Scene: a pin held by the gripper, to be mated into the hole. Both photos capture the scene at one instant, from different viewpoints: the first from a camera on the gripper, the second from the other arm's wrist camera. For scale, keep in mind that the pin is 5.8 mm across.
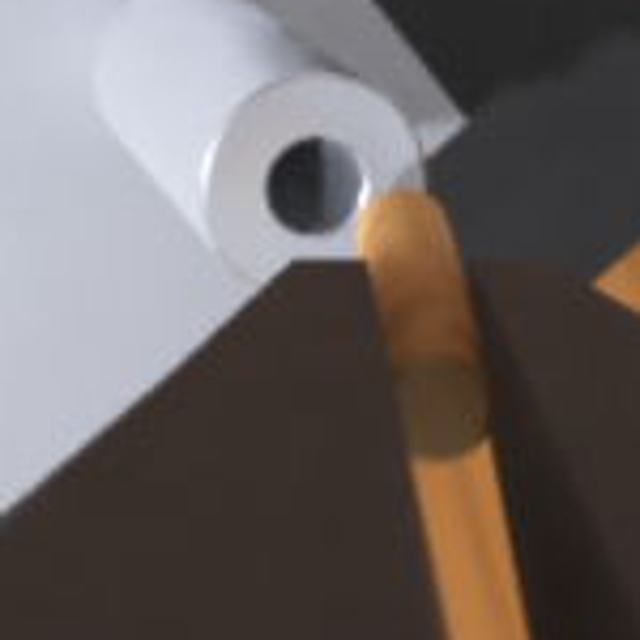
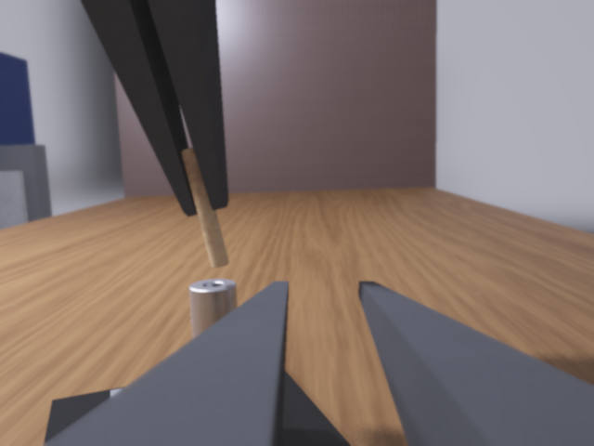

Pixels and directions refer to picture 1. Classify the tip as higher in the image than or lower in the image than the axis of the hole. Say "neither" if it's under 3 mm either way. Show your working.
Tip at [402, 231], hole at [315, 187]
Gap along the axis ≈ 6.6 mm
Pushed straight in, it lands at [375, 208]
Its miss has a component of 24.5 px down in the image
Scale that way ≈ 14.85 px/mm
Offset = 24.5 / 14.85 = 1.6 mm
So: neither
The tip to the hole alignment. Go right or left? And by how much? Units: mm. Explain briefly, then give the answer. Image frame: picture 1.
Tip at [402, 231], hole at [315, 187]
Gap along the axis ≈ 6.6 mm
Pushed straight in, it lands at [375, 208]
Its miss has a component of 60.2 px right
Scale that way ≈ 14.72 px/mm
Offset = 60.2 / 14.72 = 4.1 mm
So: 4.1 mm left
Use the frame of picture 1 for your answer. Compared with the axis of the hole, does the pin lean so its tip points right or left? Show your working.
Tip at [402, 231]
30 mm back along its center line: [428, 362]
If it were straight, that would be at [553, 360]
The difference has a component of 121.2 px left
At about 18.19 px/mm, that's 121.2 / 18.19 = 6.7 mm
Its back end leans asin(6.7 / 30) = 13° that way, so its tip points right
So: right
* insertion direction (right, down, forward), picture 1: [-0.22, -0.13, 0.97]
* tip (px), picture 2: [220, 266]
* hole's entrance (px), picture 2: [212, 284]
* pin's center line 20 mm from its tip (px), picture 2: [205, 205]
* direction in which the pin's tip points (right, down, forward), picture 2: [0.24, 0.97, 0.07]
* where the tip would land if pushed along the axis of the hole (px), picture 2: [222, 286]
